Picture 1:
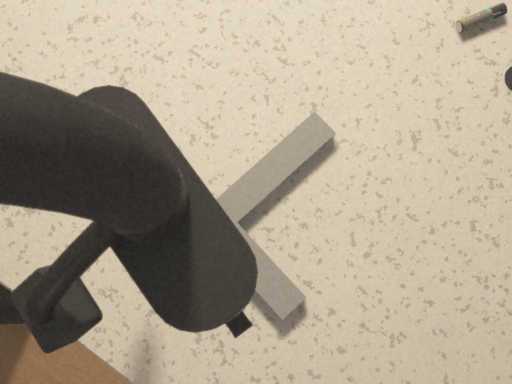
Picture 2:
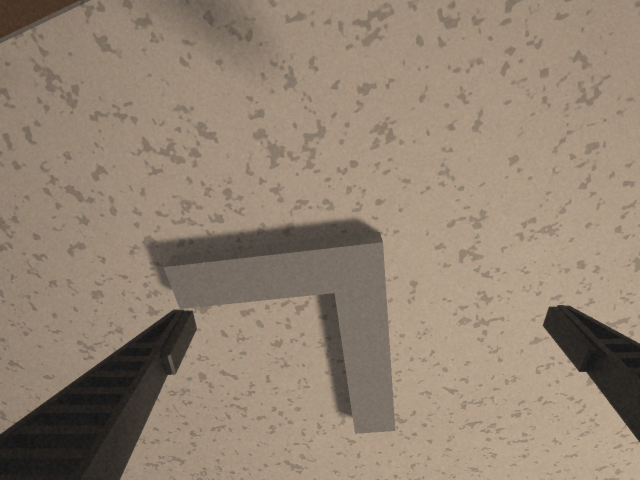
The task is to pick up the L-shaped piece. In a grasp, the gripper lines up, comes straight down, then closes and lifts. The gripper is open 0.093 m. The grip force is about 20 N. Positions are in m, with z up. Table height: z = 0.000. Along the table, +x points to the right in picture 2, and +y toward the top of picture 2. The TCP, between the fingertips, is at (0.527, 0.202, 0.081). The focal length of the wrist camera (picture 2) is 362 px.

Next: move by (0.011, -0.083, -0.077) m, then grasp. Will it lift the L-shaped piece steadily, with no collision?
Yes
